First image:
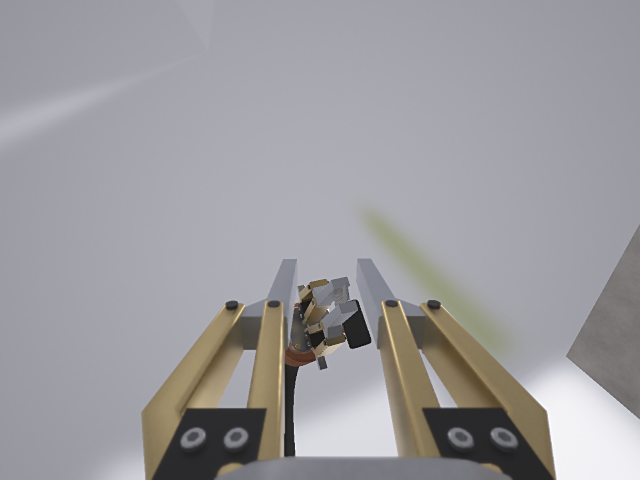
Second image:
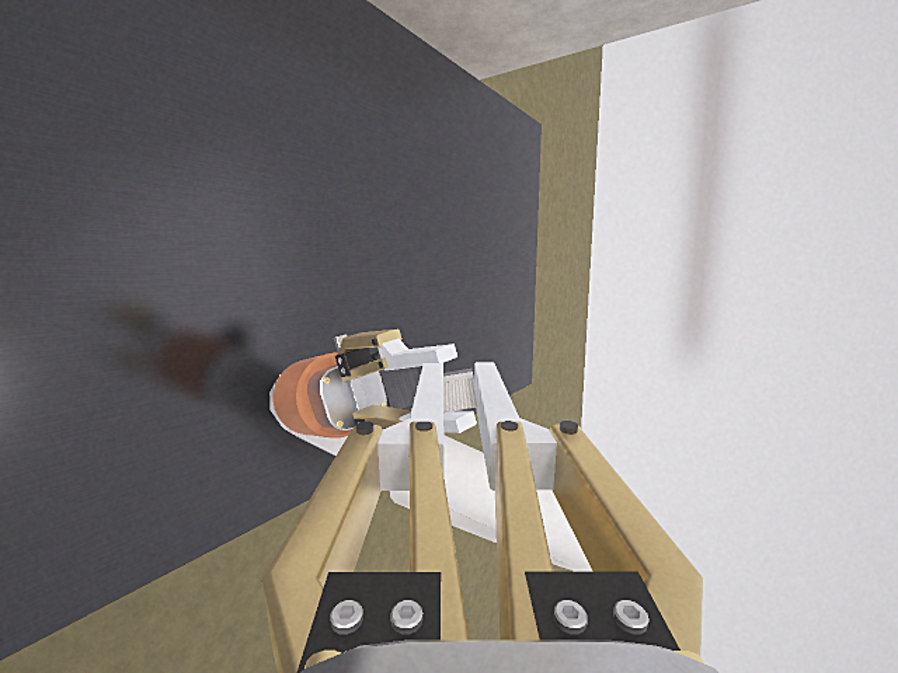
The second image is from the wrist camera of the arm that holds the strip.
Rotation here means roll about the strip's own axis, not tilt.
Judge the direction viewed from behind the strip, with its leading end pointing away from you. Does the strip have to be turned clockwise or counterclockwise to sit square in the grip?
clockwise
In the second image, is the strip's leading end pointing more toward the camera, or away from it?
away
